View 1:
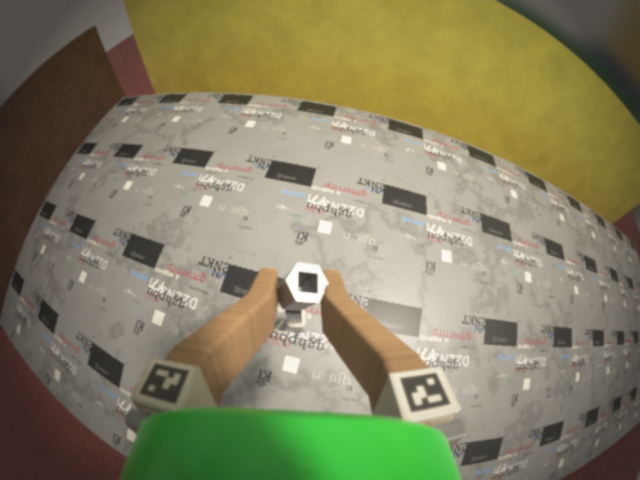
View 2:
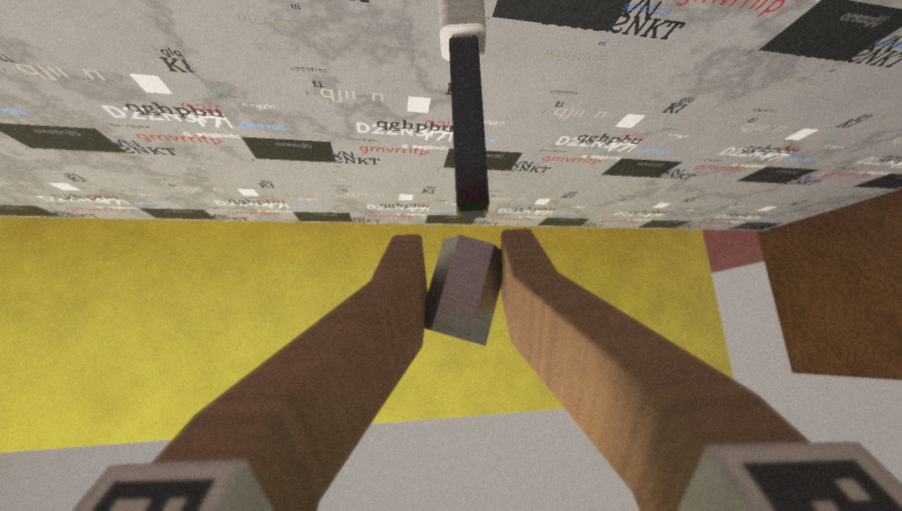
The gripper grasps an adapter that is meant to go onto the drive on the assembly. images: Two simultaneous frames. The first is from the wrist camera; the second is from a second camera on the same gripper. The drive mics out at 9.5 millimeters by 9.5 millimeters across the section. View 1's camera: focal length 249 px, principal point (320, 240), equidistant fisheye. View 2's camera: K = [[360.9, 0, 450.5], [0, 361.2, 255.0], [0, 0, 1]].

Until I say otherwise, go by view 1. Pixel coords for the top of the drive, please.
(293, 304)

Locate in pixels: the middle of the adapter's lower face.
(291, 294)

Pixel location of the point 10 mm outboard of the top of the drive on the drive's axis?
(292, 301)

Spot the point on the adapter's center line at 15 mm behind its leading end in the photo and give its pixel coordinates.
(300, 288)

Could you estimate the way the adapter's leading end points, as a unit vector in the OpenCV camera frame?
[-0.37, 0.40, 0.84]

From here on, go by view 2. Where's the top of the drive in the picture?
(472, 214)

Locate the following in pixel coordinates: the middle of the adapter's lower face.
(475, 246)

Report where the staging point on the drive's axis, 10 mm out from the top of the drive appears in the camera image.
(474, 247)

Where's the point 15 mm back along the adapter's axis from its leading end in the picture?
(462, 295)

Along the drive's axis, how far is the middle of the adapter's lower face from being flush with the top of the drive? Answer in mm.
9 mm

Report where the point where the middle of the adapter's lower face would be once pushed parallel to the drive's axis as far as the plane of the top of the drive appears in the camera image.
(474, 219)

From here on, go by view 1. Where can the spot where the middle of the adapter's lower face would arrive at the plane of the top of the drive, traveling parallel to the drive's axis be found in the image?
(292, 298)

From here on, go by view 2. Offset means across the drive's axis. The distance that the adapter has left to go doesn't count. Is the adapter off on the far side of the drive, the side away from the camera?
Yes

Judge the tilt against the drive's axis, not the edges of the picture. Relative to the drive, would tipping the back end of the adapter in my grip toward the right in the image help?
Yes

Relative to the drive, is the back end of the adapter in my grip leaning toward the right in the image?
No

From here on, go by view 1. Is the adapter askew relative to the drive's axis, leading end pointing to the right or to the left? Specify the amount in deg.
Left, 18°

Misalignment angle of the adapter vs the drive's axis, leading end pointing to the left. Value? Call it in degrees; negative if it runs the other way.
18
